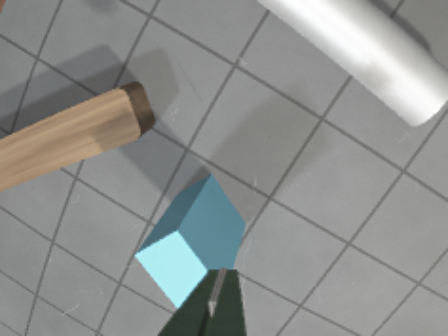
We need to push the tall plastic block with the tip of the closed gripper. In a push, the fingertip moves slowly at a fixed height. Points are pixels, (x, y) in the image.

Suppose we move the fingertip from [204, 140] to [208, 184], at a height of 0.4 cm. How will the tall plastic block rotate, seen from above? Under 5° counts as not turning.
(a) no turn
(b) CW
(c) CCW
a
